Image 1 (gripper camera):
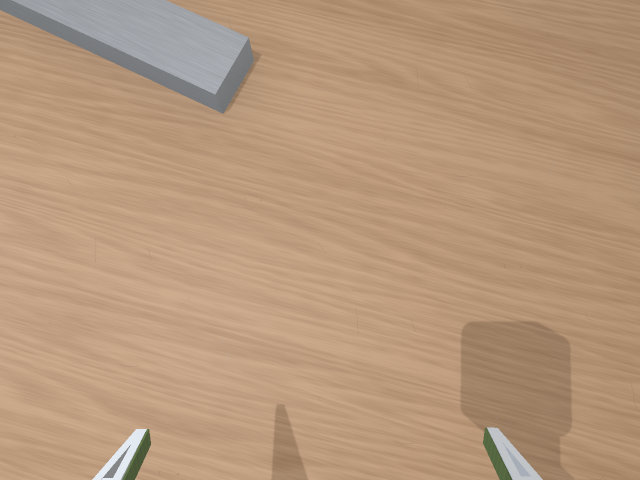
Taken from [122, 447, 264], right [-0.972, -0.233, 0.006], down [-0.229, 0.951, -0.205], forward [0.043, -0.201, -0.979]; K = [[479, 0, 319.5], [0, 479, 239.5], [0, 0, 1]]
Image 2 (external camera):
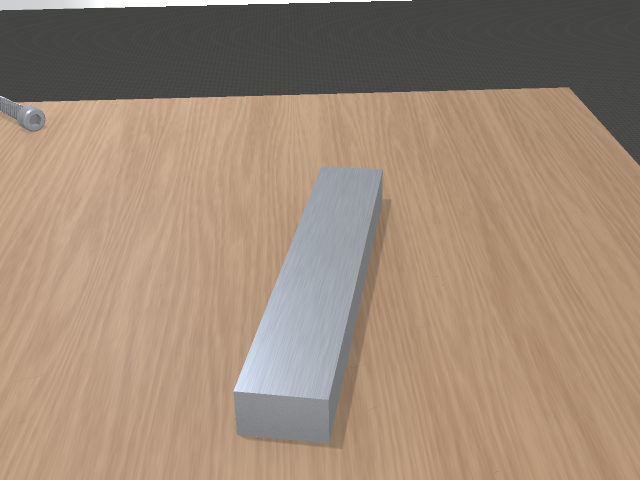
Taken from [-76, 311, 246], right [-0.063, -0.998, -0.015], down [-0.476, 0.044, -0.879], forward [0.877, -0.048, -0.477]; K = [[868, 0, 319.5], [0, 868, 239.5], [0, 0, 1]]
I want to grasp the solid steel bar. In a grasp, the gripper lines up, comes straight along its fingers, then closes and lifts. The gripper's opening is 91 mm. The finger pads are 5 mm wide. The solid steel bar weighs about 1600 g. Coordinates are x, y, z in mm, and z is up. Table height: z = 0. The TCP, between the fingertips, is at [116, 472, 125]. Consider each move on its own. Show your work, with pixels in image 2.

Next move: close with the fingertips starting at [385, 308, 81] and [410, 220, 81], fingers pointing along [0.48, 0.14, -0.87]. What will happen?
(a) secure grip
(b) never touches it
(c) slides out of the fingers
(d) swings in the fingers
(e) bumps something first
Open fingertips: [278, 106] and [426, 86]
Their height above the table: 81 mm
Way in: clear.
Between the pads: nothing. They close 65 mm short of it.
Answer: b

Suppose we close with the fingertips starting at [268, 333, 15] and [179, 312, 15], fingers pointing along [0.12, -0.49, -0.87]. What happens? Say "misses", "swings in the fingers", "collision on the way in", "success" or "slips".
Open fingertips: [235, 323] and [285, 449]
Their height above the table: 15 mm
Way in: clear.
The fingers overlap it by 10 mm from their tips.
They meet a corner or a slope.
That's too steep for friction to hold.
Answer: slips
